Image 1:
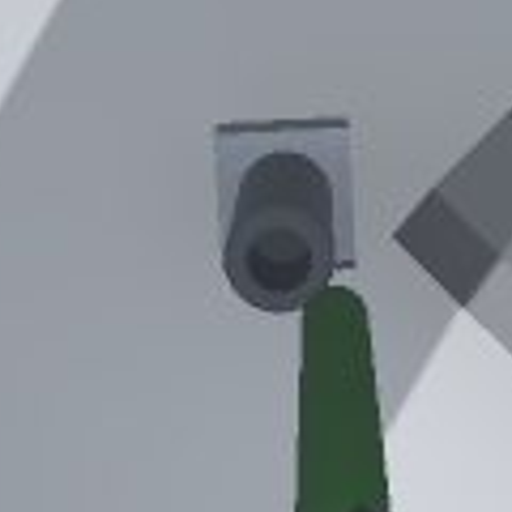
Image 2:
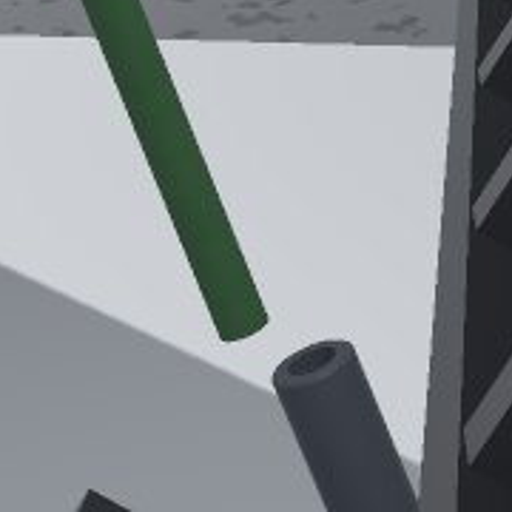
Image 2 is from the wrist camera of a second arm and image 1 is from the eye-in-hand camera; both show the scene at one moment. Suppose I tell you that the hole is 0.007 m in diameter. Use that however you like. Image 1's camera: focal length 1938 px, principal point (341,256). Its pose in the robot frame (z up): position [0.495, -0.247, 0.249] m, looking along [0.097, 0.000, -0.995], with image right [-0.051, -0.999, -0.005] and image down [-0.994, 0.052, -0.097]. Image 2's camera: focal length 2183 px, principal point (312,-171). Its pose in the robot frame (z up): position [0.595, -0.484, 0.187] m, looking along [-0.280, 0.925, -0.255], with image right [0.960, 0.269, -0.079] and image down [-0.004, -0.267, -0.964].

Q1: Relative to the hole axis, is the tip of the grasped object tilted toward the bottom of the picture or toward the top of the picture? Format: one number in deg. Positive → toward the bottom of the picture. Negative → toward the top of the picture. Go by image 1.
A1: 1
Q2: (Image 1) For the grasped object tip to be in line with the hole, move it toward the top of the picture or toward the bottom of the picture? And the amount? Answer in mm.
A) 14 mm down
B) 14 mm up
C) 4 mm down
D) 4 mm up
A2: D
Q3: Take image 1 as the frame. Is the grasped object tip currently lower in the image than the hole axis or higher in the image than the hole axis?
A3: lower
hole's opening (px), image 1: (279,260)
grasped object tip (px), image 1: (334,317)
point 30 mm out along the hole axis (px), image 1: (272,332)
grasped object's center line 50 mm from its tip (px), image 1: (341,469)
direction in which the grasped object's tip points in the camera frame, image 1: [-0.01, -0.20, 0.98]
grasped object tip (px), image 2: (244,328)
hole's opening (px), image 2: (311,361)
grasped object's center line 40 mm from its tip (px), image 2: (128,44)
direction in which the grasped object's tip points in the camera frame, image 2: [0.36, 0.92, 0.16]
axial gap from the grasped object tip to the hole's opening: 9 mm
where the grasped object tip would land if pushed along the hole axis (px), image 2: (270,389)
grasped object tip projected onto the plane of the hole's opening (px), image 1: (334,297)
